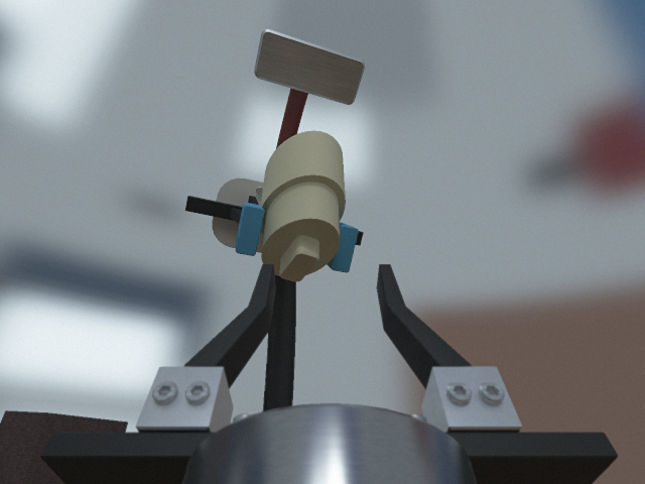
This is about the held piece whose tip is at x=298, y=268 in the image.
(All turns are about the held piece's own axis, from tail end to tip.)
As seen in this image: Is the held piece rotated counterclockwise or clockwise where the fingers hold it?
Clockwise

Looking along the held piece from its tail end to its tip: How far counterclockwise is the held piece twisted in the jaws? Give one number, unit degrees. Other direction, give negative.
10
